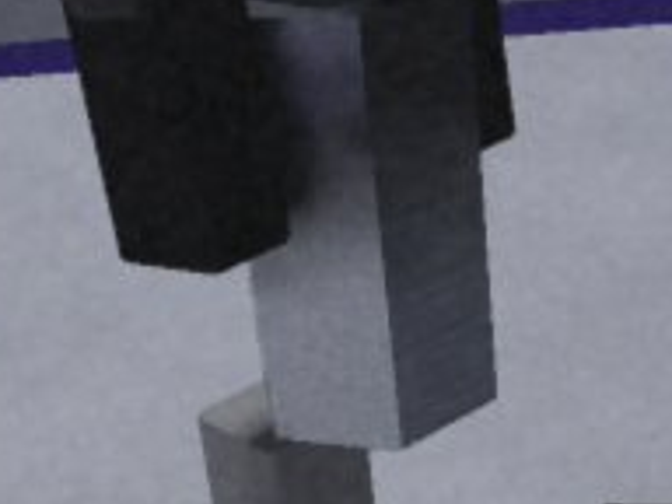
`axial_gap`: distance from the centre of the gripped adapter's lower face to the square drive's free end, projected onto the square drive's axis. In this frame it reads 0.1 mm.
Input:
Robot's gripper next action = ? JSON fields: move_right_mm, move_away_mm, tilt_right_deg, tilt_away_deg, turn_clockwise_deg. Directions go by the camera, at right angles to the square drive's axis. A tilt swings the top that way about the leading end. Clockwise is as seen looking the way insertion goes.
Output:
{"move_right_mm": -10.1, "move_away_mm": -0.8, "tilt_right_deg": 0, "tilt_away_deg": 0, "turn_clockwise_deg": -2}
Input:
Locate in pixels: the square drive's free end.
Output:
(280, 408)
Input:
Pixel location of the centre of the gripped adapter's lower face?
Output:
(376, 390)
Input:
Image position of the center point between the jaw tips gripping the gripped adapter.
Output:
(337, 192)
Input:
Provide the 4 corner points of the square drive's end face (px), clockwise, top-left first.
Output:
(193, 414), (289, 366), (367, 402), (269, 455)
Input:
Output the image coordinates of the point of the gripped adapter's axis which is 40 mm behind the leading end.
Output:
(335, 9)
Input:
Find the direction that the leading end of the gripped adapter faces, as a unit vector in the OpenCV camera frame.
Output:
[0.09, 0.93, 0.35]
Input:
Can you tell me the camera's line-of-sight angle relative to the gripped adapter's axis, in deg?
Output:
61°
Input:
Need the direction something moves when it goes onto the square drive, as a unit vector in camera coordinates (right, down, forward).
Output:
[0.09, 0.93, 0.35]
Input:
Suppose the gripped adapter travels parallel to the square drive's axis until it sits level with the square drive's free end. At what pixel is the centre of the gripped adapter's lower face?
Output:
(377, 391)
